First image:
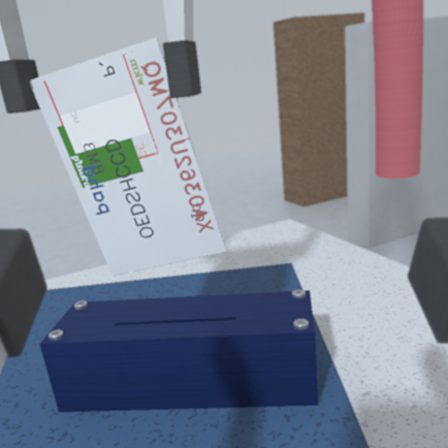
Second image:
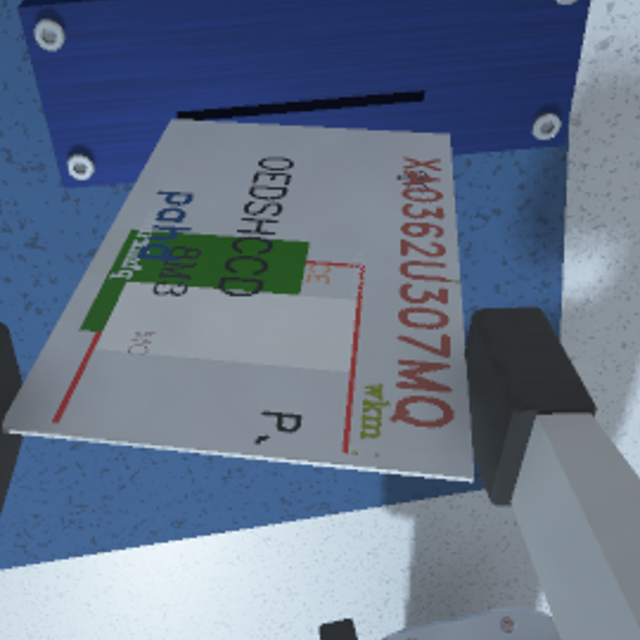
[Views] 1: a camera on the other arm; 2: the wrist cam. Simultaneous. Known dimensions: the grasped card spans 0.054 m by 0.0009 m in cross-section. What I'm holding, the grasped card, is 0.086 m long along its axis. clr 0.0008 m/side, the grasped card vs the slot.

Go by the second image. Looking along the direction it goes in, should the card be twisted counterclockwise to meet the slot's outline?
Yes.

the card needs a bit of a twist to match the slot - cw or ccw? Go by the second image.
ccw

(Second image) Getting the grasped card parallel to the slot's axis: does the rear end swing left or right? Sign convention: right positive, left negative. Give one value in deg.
+11

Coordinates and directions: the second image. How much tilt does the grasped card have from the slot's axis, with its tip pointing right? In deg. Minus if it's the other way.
+11

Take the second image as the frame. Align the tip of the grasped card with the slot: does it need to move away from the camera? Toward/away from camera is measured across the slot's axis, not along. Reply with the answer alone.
yes
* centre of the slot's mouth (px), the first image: [174, 321]
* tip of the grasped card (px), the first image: [168, 264]
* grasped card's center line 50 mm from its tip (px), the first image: [126, 153]
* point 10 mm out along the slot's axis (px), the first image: [171, 301]
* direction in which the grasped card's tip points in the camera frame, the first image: [0.28, 0.88, 0.38]
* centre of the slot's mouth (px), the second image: [300, 106]
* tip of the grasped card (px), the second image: [307, 128]
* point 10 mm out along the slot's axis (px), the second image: [303, 123]
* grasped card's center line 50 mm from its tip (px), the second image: [272, 273]
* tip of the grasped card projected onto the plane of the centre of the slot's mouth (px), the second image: [298, 83]
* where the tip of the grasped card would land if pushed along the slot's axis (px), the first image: [176, 316]
